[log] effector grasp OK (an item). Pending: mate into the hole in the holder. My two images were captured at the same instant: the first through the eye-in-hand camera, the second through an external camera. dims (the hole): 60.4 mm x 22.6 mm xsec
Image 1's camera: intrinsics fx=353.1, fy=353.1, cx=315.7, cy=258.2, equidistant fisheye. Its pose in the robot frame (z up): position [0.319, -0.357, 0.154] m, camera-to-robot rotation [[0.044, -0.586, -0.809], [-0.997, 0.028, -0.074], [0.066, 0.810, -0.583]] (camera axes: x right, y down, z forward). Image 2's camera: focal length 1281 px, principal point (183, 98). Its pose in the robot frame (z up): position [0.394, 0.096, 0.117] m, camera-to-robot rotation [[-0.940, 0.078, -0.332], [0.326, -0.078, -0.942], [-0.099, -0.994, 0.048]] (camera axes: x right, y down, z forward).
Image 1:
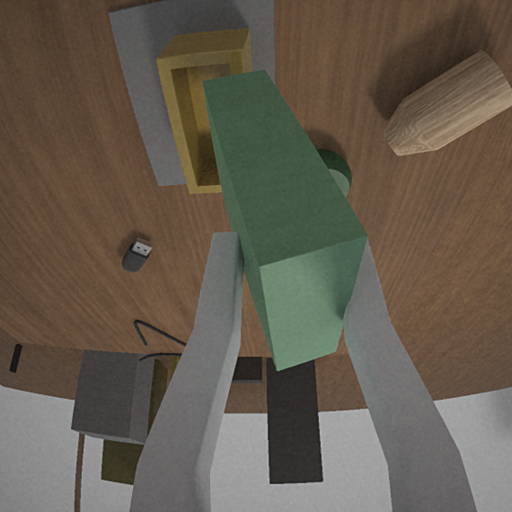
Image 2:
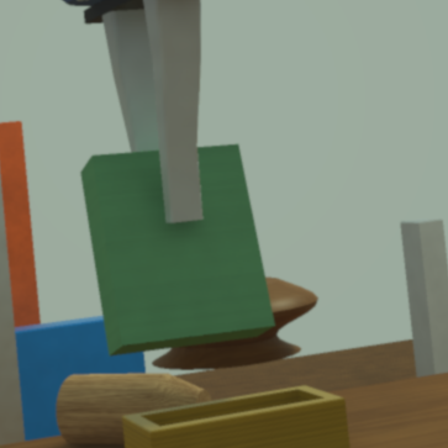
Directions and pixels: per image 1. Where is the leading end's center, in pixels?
(241, 147)
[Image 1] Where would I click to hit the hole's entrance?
(210, 131)
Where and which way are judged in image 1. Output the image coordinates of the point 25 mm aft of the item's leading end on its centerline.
(259, 194)
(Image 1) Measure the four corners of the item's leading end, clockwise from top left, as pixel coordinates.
(202, 80), (264, 69), (271, 197), (225, 209)
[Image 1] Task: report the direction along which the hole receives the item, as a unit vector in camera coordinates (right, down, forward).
[-0.07, -0.81, 0.58]
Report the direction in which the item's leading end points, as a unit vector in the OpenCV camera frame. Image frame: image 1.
[-0.36, -0.78, 0.52]
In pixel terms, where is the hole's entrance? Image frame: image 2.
(232, 406)
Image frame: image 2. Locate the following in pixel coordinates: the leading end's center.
(192, 341)
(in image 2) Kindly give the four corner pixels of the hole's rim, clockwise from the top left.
(139, 415), (298, 389), (325, 397), (160, 426)
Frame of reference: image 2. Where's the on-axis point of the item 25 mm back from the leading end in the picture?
(180, 272)
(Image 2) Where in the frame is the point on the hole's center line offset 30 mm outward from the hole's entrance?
(223, 320)
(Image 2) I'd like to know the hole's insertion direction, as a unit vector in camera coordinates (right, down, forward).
[0.10, 0.99, -0.05]
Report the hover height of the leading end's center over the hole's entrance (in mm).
22.1 mm
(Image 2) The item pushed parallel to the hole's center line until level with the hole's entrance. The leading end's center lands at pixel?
(198, 403)
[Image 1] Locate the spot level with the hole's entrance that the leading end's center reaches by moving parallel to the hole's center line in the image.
(246, 115)
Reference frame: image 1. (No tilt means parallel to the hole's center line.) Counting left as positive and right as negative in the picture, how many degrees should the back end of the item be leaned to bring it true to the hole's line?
17°
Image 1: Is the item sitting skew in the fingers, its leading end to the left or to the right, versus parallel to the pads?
left
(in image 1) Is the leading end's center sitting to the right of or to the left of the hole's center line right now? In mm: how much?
right, 13.1 mm
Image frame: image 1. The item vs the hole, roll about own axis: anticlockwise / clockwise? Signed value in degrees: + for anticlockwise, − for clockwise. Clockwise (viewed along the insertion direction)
0
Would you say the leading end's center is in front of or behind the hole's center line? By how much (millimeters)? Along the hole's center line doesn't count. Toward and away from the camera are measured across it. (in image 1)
in front, 11.3 mm
